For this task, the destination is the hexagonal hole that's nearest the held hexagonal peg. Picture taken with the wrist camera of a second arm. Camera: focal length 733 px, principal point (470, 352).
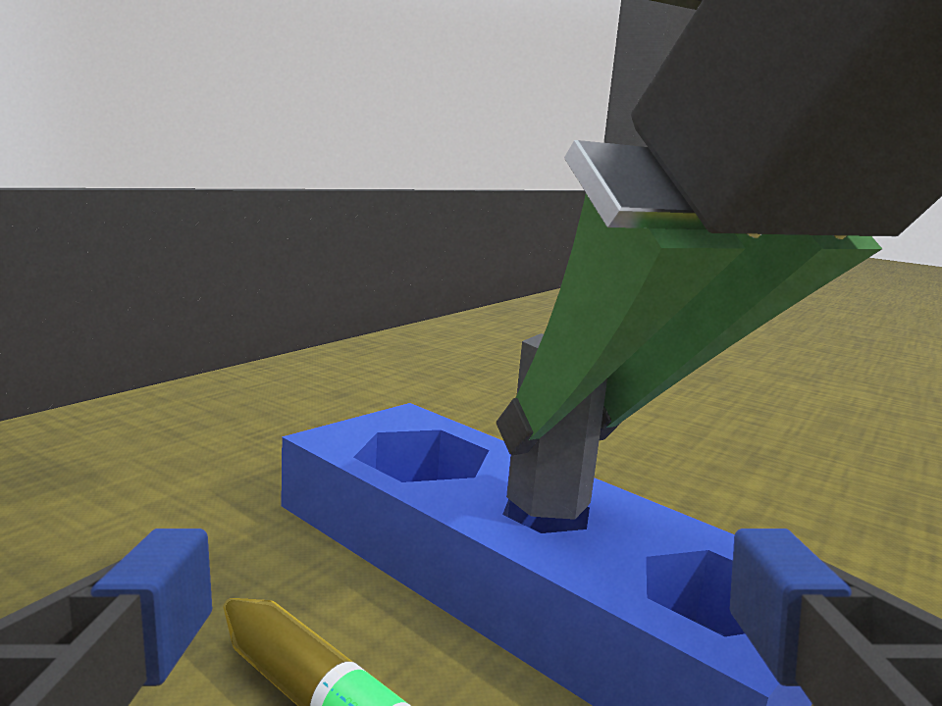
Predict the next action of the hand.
Roll the held hexagonal peg 17 deg counterclockwise, as seen from its top. Then slide it straight in.

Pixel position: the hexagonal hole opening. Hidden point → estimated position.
(546, 511)

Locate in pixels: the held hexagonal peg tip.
(548, 500)

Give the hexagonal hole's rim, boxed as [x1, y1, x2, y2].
[503, 491, 589, 533]

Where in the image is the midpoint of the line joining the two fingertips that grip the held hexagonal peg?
(551, 431)

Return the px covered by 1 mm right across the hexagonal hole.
2.6

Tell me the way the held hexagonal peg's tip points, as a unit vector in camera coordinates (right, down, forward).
[-0.08, 0.96, 0.26]

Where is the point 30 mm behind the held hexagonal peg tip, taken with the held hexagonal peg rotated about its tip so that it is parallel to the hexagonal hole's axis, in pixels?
(557, 427)
